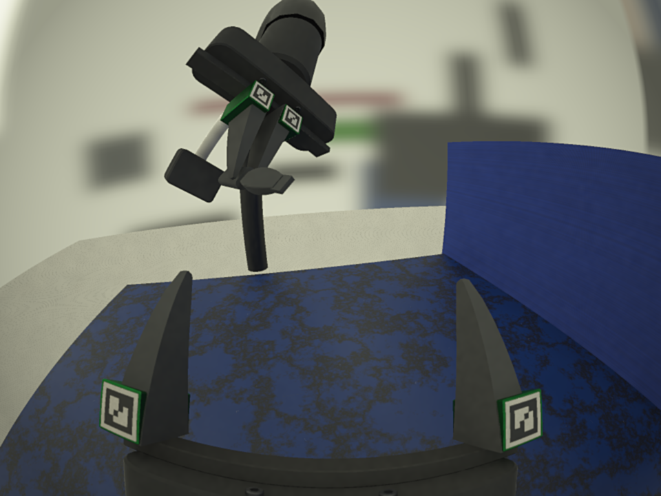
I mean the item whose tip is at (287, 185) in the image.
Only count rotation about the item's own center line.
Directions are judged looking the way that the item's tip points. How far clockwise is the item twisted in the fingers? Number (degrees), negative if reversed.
-17
